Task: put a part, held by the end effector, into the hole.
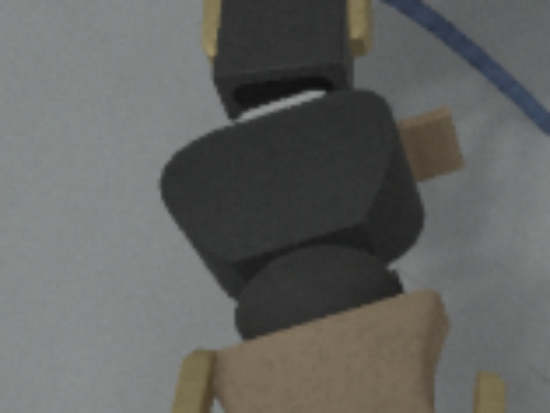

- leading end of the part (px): (283, 110)
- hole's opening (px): (283, 93)
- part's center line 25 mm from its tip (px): (303, 229)
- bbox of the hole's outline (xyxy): [233, 75, 334, 109]
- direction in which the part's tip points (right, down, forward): [-0.19, -0.82, 0.54]
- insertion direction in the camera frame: [-0.03, -0.85, 0.53]
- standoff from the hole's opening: 4.2 mm
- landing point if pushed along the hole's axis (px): (285, 91)
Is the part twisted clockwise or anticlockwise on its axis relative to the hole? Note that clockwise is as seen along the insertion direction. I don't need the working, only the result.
anticlockwise
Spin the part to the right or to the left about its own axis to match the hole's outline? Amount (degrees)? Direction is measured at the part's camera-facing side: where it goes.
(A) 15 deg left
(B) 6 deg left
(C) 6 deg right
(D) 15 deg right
C
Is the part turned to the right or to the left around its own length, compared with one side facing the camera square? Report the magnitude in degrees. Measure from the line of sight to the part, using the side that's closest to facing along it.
13 deg left
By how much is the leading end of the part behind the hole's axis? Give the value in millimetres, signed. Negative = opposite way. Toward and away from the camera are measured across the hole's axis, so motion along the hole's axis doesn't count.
-0.3
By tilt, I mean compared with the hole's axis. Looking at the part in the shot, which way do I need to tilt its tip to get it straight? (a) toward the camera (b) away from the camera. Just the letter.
a
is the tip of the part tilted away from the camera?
yes
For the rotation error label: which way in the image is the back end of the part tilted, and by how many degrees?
Right, 9°
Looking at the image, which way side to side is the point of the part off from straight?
Left
